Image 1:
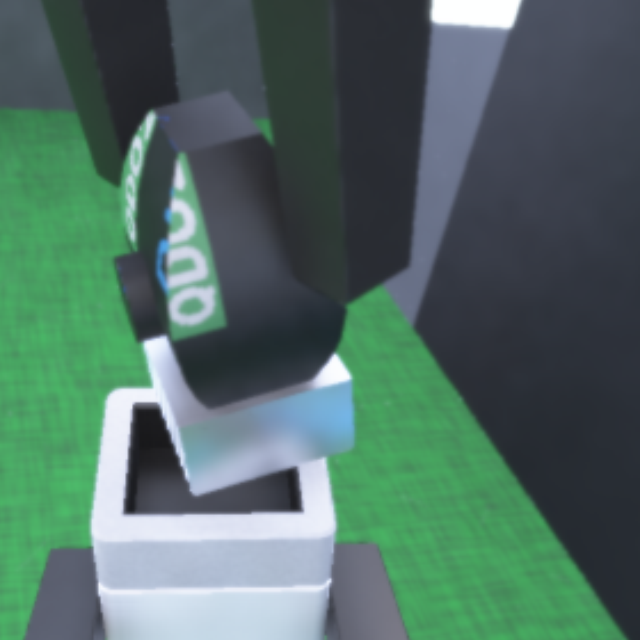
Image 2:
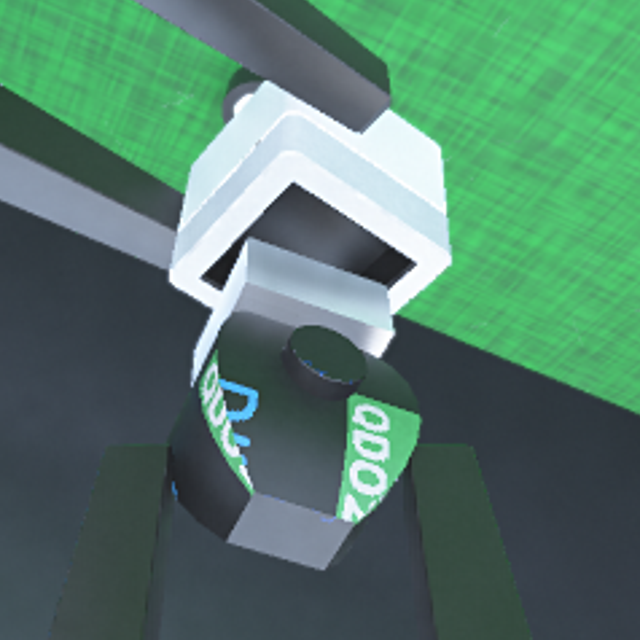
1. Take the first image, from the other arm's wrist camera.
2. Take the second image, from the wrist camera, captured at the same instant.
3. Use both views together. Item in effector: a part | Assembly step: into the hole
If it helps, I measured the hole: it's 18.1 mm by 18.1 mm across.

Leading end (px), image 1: (250, 423)
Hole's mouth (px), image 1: (212, 453)
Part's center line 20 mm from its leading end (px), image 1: (227, 271)
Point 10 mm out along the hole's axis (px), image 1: (210, 383)
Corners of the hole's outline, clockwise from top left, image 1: (136, 405), (286, 402), (298, 509), (127, 512)
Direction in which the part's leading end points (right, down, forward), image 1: [0.14, 0.75, 0.65]
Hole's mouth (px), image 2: (307, 271)
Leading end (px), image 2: (289, 314)
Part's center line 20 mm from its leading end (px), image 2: (289, 424)
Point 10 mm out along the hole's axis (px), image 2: (303, 327)
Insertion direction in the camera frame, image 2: [0.07, -0.67, 0.74]
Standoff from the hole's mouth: 3.7 mm
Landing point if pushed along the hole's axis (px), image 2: (290, 294)
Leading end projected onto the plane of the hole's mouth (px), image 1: (249, 448)
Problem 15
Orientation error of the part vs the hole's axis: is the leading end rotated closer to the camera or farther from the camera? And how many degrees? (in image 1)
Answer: 2 degrees farther
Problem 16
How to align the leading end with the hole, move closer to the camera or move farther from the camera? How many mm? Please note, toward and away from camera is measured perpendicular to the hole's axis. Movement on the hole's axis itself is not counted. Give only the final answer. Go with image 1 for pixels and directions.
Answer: 0.9 mm closer
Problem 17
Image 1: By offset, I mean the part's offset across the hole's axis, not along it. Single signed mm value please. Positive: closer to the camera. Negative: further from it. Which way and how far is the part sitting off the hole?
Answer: -0.9
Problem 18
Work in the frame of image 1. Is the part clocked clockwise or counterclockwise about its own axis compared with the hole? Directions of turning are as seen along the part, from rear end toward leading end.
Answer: Counterclockwise
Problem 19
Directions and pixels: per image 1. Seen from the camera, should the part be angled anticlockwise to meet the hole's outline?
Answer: No
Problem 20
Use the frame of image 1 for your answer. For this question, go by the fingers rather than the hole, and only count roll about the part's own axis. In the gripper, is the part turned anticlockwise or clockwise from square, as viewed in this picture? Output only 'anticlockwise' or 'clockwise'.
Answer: clockwise
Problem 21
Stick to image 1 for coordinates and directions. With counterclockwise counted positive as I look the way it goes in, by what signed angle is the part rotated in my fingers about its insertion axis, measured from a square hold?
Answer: -23°
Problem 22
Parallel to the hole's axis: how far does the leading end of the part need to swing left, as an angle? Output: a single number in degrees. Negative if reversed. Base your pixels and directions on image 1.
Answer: 7
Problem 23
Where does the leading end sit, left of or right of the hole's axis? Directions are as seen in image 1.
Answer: Right
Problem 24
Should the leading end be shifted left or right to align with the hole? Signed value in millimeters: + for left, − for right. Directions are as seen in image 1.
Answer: 4.3
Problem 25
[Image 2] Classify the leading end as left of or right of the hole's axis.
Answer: Left
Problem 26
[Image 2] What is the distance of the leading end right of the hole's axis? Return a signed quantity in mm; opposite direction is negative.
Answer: -1.8
